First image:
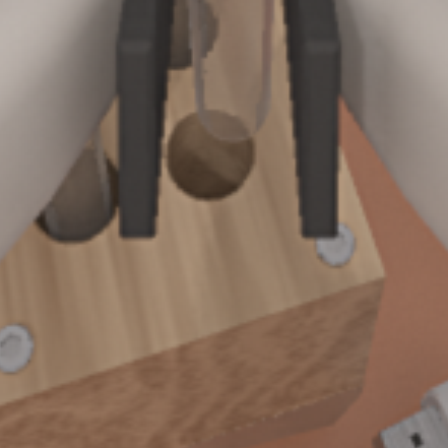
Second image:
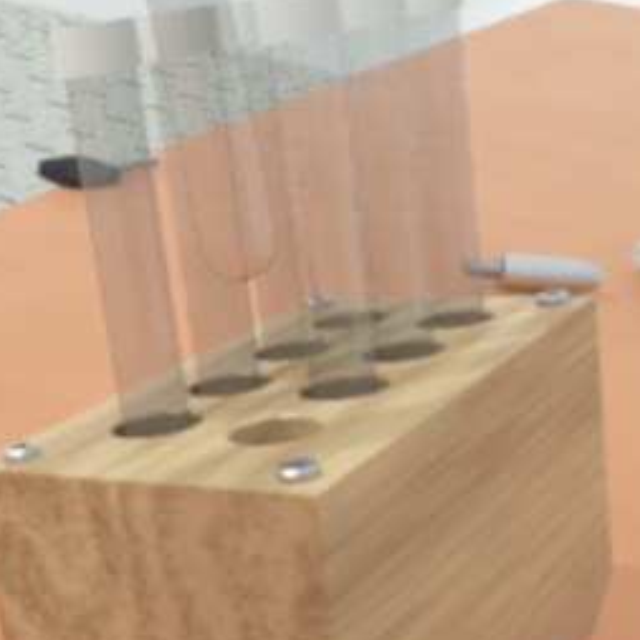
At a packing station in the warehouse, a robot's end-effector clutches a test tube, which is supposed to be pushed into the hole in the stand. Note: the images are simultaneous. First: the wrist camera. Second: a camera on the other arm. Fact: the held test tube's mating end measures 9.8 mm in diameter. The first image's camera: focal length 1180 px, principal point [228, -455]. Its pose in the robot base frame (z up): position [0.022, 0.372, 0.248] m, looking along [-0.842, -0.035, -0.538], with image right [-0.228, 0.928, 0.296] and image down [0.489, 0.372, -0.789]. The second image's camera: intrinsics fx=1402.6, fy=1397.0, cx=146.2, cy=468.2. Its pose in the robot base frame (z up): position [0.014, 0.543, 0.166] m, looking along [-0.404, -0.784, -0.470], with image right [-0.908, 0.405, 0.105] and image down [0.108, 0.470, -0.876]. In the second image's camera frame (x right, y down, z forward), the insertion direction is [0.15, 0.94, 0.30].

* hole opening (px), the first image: [209, 152]
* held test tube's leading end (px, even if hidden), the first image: [233, 113]
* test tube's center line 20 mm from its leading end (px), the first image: [231, 51]
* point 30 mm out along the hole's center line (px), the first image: [206, 51]
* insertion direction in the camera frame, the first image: [0.00, 0.77, 0.64]
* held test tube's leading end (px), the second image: [246, 278]
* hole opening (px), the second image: [275, 429]
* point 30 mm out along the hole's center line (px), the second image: [246, 212]
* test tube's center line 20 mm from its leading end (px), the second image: [213, 124]
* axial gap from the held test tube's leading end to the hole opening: 22.3 mm
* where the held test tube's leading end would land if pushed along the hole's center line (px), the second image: [268, 442]
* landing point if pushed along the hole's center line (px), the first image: [233, 184]
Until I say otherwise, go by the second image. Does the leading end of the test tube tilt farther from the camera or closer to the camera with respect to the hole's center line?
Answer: farther
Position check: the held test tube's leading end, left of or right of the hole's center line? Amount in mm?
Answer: 1.2 mm left
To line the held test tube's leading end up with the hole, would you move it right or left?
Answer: right
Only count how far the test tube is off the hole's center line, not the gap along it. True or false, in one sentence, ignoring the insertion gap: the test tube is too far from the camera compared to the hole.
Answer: False, it is not too far from the camera.
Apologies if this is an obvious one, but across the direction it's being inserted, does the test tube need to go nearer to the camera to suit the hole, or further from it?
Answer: further
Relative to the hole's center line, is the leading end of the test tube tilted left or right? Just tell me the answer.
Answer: right
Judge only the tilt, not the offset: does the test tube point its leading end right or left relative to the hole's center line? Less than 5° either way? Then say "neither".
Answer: neither
